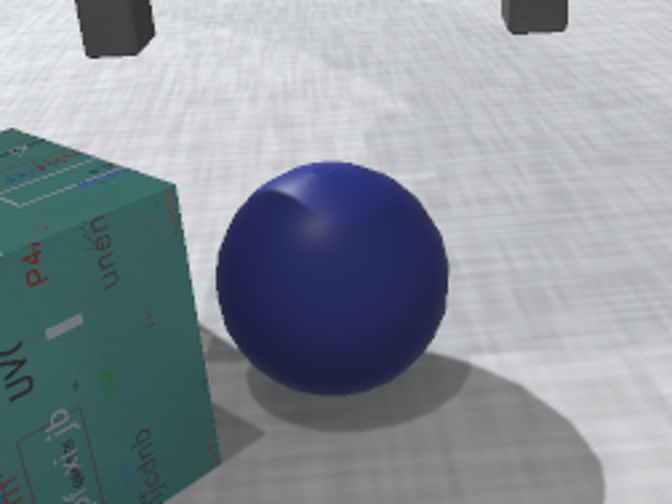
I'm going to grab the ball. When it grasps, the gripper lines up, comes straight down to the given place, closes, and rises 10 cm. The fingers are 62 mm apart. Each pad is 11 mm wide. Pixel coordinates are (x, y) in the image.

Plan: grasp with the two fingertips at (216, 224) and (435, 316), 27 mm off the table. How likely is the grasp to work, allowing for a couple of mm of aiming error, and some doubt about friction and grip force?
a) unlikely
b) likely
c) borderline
b
